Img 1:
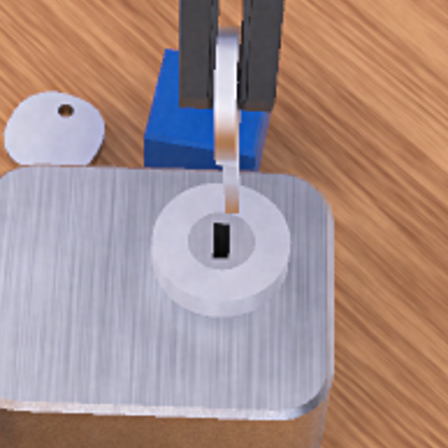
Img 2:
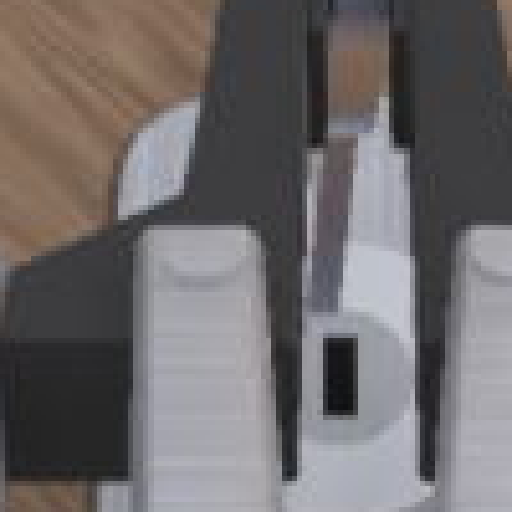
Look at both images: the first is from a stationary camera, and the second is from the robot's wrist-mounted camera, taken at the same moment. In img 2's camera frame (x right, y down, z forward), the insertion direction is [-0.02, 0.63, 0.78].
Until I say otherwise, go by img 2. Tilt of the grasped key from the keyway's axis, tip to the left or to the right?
left

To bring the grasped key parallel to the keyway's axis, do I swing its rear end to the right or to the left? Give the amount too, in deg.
left, 3°

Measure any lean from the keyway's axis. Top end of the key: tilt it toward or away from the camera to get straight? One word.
toward

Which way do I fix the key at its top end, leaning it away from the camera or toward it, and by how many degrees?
Toward the camera, 6°
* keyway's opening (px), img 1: [221, 241]
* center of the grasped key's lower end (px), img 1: [232, 206]
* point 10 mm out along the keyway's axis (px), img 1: [223, 215]
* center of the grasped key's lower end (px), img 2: [321, 296]
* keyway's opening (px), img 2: [339, 376]
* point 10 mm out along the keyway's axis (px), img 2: [340, 325]
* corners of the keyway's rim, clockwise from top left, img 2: [321, 335], [357, 335], [357, 418], [321, 418]
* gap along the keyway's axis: 14.3 mm
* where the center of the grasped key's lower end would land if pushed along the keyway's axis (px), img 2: [320, 370]
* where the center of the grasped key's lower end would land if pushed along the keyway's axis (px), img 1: [229, 243]

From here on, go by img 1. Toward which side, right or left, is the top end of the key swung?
left

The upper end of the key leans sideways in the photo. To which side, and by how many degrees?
Left, 3°
